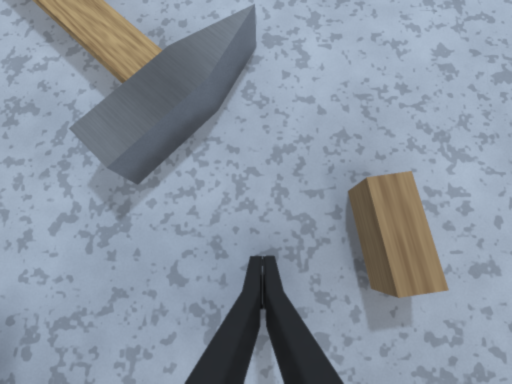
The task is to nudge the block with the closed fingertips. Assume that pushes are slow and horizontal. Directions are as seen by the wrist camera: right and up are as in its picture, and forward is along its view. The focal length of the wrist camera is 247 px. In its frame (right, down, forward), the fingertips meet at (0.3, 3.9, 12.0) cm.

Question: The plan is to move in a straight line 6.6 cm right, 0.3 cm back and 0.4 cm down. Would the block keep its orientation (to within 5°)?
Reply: No.

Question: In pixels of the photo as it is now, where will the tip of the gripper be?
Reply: (401, 281)

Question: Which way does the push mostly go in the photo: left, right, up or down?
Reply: right

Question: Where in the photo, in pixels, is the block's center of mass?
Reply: (390, 232)

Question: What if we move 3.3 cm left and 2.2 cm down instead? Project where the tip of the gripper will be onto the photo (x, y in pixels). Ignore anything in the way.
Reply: (194, 316)

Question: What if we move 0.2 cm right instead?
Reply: (267, 272)
